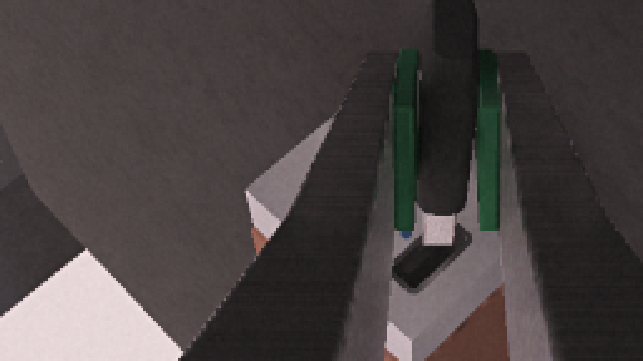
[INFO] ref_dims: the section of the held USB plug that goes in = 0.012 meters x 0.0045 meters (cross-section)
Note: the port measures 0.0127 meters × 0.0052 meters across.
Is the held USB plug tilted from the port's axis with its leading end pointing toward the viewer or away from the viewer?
Toward
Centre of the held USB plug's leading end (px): (438, 210)

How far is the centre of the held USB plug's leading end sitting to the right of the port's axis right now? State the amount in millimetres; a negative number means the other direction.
1

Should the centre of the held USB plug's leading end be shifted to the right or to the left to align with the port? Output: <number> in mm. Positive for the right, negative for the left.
-1
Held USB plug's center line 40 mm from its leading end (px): (451, 48)
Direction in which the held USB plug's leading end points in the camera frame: [-0.05, 0.58, 0.81]
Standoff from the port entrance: 15 mm
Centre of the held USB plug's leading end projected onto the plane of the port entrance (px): (437, 253)

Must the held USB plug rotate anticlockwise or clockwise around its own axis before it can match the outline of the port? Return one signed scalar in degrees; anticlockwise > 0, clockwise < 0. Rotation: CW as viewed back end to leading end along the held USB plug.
-43

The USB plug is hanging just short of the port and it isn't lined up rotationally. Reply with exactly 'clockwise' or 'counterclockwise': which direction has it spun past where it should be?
counterclockwise
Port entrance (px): (430, 254)
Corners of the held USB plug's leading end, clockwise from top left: (423, 176), (452, 177), (453, 245), (422, 245)
